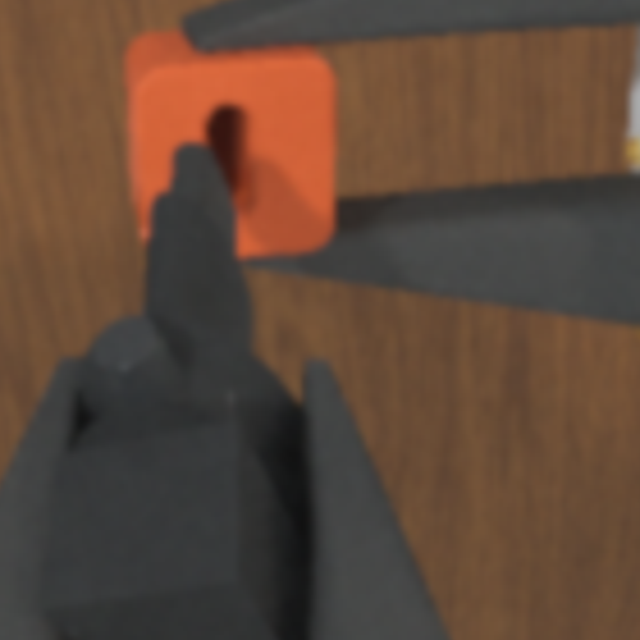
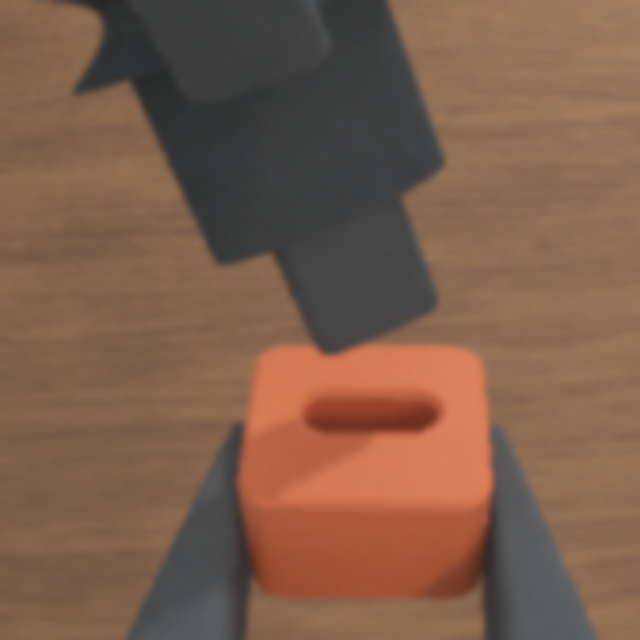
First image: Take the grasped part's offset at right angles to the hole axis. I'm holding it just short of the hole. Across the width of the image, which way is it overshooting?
To the left.

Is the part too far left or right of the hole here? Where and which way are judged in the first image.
left

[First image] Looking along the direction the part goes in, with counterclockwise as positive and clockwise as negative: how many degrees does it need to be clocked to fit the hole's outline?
-18°

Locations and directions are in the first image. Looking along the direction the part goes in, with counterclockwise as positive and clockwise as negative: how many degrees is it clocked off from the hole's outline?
18°

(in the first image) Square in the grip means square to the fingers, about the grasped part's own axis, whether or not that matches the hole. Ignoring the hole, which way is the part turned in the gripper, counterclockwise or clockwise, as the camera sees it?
It's turned counterclockwise in the gripper.

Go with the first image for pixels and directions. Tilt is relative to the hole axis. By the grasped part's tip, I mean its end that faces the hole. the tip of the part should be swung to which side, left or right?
left

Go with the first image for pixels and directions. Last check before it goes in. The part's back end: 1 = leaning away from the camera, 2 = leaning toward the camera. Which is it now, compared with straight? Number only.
1

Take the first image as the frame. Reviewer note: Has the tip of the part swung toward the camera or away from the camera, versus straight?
The tip has swung 16° toward the camera.

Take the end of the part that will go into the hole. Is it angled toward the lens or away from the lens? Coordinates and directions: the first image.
Toward the lens

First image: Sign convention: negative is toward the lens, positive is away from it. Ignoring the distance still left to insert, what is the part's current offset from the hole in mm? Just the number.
-2

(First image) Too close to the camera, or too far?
Too close.
